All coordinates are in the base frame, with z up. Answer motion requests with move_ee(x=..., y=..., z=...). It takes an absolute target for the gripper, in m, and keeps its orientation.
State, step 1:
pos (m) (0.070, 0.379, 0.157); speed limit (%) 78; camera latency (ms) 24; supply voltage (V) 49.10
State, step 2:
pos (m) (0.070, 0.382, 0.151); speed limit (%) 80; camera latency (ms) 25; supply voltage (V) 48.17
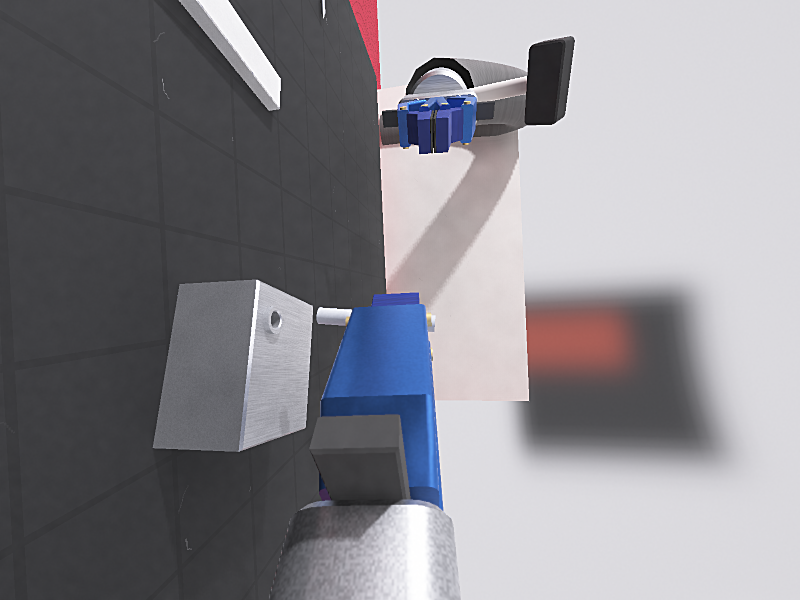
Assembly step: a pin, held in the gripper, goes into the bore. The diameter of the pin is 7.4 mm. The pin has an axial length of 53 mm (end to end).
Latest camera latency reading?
25 ms

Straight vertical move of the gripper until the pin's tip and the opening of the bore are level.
move_ee(x=0.070, y=0.382, z=0.128)

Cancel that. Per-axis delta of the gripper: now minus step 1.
(0.000, 0.003, -0.006)
